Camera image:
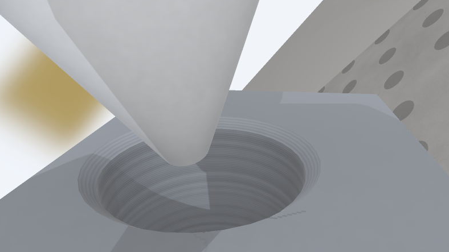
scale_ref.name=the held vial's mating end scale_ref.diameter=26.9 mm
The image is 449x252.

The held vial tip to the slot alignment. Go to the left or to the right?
right
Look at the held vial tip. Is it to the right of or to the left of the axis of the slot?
left
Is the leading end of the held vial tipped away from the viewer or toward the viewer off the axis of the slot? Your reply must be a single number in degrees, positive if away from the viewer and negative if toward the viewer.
14
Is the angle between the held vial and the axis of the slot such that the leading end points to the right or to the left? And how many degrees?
7° right
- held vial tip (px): (186, 150)
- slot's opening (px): (203, 155)
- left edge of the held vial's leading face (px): (163, 154)
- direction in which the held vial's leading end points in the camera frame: [0.09, 0.79, 0.60]
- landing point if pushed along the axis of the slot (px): (186, 156)
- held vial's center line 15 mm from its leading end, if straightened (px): (178, 46)
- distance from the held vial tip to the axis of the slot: 2 mm
